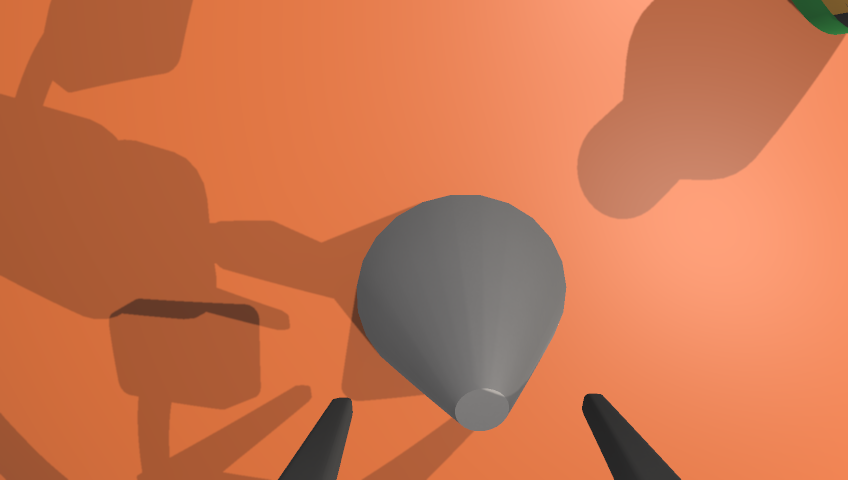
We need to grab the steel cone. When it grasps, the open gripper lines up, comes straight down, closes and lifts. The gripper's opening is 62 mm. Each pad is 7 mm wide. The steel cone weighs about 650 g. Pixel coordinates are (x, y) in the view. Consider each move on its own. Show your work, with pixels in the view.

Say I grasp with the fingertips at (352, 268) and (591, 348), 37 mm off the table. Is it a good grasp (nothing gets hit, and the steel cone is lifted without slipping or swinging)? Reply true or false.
Way in: clear.
The fingers overlap it by 15 mm from their tips.
They meet a corner or a slope.
That's too steep for friction to hold.
Answer: false

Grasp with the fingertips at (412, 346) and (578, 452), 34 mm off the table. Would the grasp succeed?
Way in: a finger hits the steel cone at (415, 351).
Answer: No.
